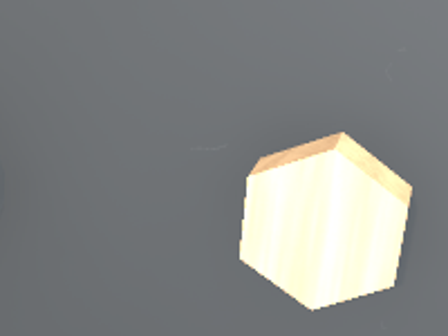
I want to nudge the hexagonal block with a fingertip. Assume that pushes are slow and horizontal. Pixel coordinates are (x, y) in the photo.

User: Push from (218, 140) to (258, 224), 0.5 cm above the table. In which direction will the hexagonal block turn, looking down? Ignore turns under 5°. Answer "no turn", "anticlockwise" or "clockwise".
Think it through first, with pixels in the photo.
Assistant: In the photo, it goes mostly down.
The center of mass is at (326, 222). Projected to the push's height, it's at (328, 218).
The push's line passes left of the center of mass.
Pushing down, left of the center of mass, turns it counterclockwise.
Answer: anticlockwise
